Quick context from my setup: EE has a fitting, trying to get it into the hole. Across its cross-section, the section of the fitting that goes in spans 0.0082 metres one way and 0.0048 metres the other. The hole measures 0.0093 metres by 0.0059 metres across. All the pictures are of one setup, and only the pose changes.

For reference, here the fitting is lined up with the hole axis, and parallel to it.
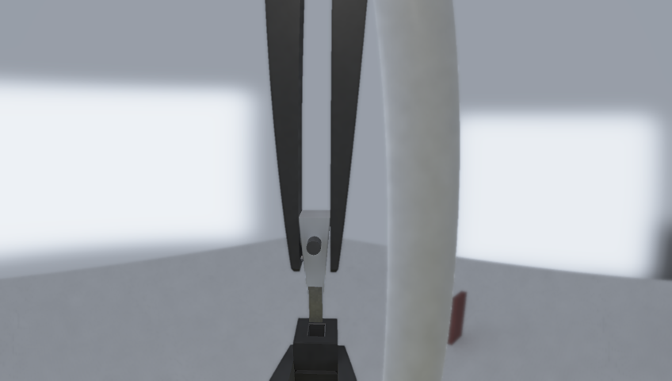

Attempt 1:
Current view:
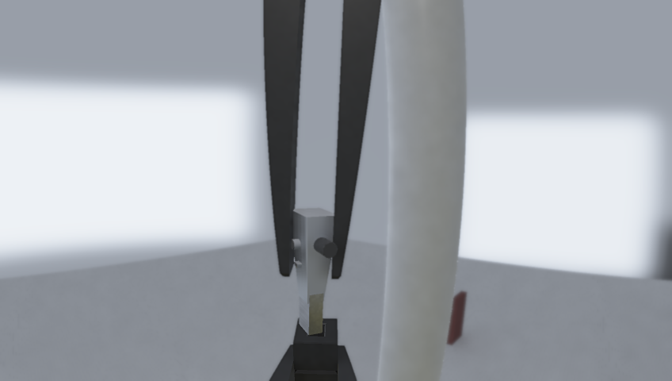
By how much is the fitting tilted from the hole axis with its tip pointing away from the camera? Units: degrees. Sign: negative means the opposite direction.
-1

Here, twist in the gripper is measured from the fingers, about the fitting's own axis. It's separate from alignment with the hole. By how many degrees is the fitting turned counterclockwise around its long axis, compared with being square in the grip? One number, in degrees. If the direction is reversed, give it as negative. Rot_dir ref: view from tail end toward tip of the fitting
27

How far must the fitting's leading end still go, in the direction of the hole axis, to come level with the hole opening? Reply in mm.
8 mm

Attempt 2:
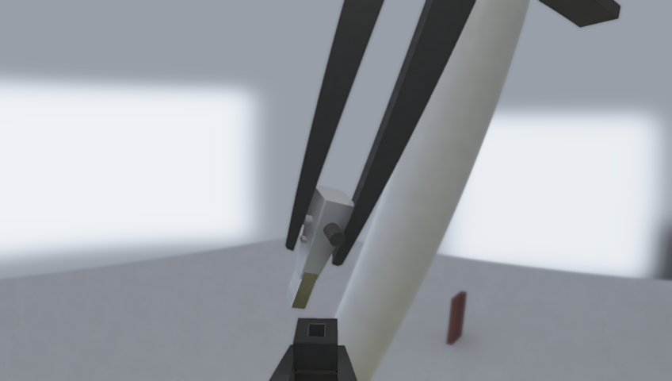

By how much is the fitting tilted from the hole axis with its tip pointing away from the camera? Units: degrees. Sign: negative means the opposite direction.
9

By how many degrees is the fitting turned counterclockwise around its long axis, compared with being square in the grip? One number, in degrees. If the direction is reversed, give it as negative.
20

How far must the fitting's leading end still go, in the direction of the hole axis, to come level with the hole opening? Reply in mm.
16 mm

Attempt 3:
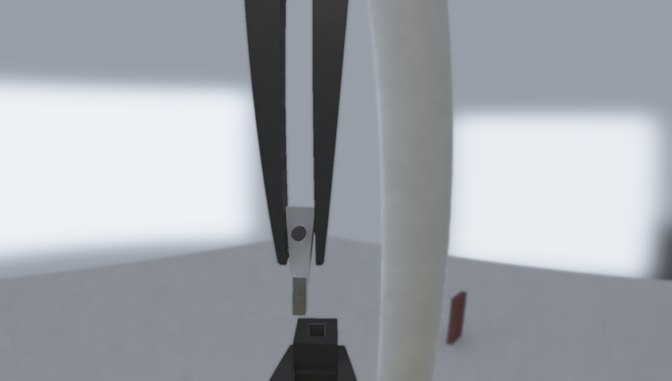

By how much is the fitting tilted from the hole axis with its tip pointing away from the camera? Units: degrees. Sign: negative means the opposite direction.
-8

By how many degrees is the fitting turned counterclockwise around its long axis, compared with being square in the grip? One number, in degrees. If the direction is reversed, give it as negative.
0

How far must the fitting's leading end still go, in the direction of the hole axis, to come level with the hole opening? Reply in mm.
7 mm

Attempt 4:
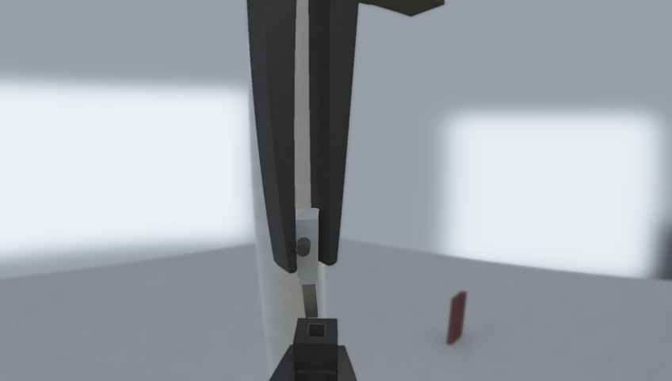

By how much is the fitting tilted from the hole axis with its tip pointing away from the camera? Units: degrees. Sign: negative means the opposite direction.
5

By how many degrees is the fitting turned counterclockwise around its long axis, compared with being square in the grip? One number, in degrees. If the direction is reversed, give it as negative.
-31

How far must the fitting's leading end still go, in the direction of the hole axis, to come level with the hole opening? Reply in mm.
5 mm

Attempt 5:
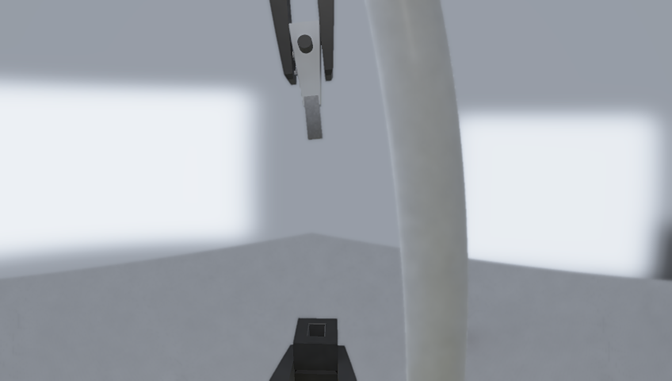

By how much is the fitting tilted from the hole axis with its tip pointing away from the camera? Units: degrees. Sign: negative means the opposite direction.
-1

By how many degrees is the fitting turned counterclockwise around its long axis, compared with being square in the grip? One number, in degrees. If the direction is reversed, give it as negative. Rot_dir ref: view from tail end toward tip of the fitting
0

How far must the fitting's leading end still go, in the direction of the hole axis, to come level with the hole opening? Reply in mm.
69 mm

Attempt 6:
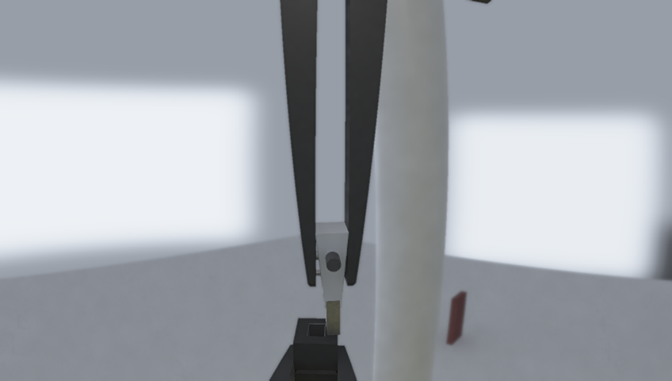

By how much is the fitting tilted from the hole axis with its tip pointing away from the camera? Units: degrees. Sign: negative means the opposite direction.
2

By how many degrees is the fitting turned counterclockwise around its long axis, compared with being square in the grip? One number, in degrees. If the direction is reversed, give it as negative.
0

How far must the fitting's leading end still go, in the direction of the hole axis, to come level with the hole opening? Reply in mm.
2 mm

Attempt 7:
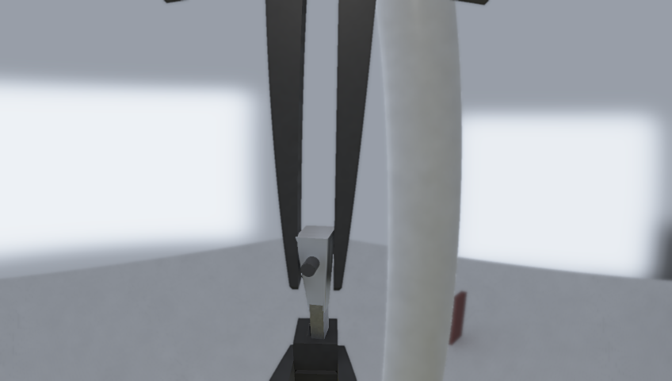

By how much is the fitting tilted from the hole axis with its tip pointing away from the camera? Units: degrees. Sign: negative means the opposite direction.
3

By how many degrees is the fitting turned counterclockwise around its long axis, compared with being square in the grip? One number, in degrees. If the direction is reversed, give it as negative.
-11

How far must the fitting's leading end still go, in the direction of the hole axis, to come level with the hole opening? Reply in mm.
0 mm
